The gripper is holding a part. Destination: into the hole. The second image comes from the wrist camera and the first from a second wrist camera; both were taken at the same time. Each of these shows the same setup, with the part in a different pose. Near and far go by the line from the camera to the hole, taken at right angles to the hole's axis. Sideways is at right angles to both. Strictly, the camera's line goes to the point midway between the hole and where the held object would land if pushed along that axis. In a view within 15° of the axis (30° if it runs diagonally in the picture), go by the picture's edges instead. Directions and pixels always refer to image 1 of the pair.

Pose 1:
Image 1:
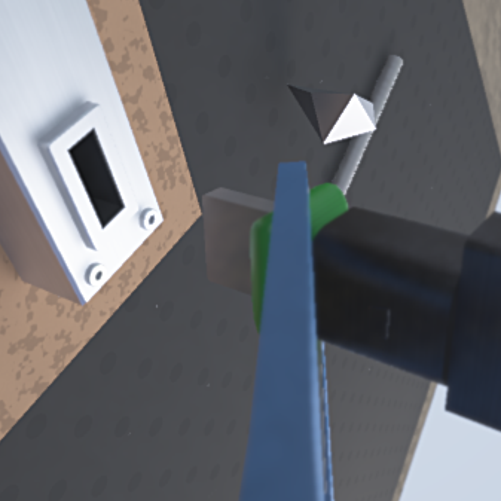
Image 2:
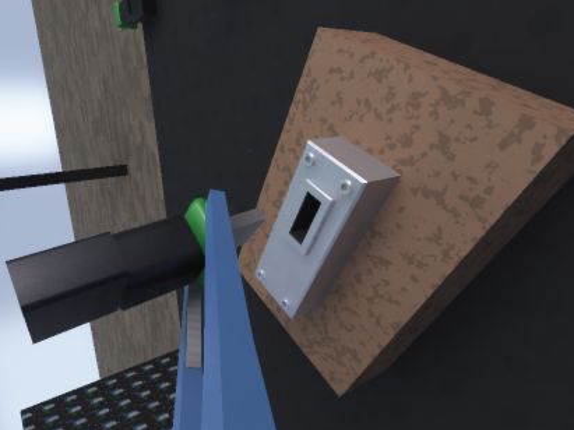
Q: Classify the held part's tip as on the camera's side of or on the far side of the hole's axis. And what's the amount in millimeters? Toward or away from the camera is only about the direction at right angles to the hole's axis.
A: far side, 2.4 mm
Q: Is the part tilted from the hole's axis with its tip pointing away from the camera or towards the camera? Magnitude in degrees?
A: away, 5 degrees
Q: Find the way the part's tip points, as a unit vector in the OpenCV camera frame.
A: [-0.84, -0.24, 0.49]
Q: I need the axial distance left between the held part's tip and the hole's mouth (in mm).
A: 28.7 mm

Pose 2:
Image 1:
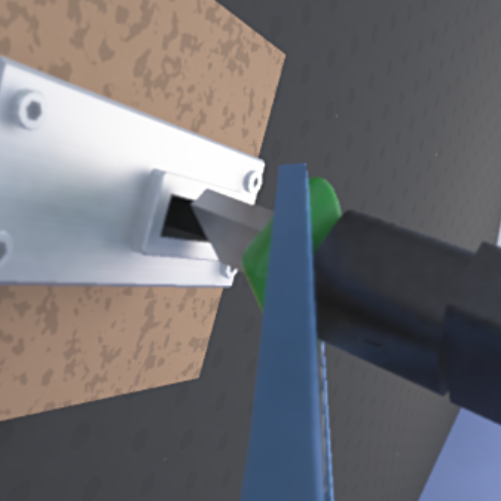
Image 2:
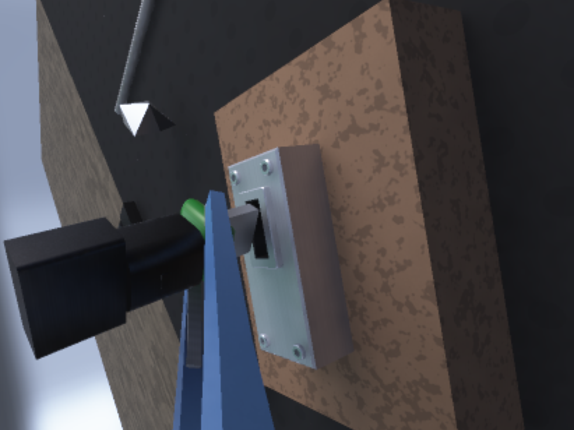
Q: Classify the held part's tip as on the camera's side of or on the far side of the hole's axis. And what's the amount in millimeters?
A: far side, 0.9 mm
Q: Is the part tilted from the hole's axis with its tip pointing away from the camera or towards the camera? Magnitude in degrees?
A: away, 4 degrees
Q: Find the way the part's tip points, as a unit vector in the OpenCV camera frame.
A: [-0.83, -0.32, 0.46]
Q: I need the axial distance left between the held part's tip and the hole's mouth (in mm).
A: 2.8 mm

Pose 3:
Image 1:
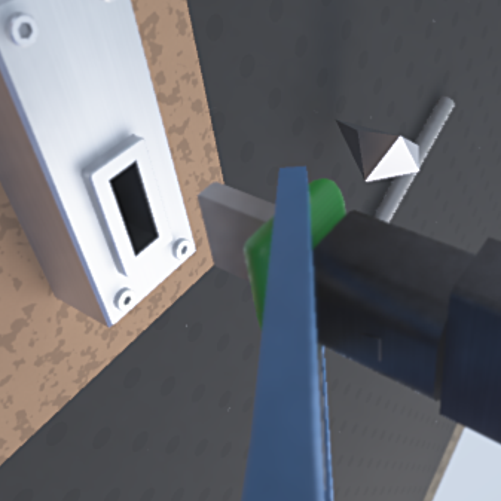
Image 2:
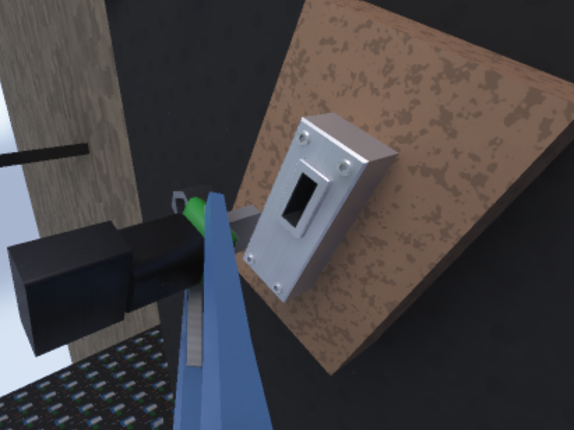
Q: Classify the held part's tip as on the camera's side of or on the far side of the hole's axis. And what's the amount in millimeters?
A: camera's side, 4.6 mm
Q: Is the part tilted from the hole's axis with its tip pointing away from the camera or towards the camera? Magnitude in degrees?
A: 0 degrees
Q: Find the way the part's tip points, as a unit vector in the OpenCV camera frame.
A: [-0.81, -0.33, 0.47]
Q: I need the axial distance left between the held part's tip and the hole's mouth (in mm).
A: 23.3 mm

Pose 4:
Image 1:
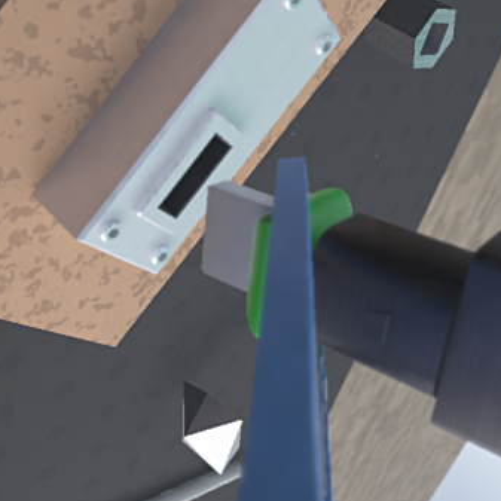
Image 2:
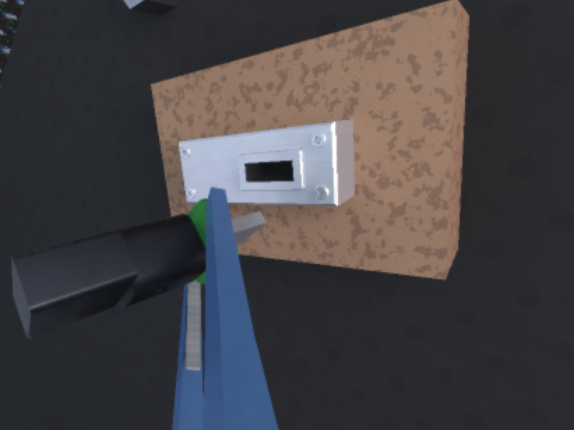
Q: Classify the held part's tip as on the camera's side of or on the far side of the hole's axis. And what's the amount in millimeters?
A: camera's side, 16.4 mm
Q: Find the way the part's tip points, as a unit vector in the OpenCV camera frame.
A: [-0.83, -0.32, 0.46]
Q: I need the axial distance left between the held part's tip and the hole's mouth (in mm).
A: 23.9 mm

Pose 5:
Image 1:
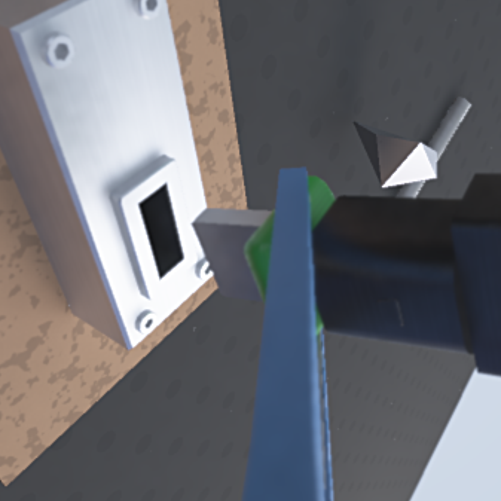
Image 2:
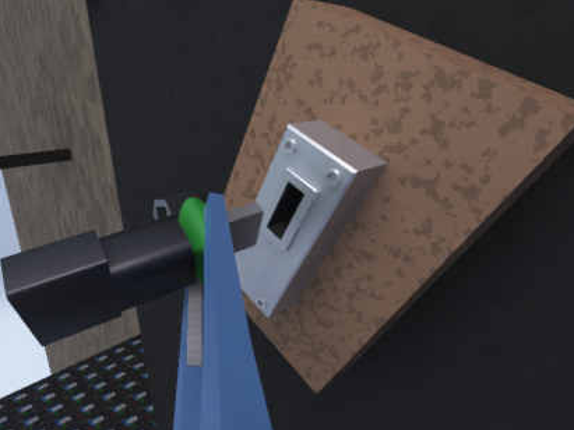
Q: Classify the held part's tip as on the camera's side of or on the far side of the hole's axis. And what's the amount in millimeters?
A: camera's side, 1.5 mm
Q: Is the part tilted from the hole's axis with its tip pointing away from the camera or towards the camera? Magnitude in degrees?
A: away, 7 degrees
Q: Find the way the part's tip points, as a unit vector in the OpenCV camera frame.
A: [-0.85, -0.06, 0.51]
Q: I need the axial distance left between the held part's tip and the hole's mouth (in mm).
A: 13.9 mm
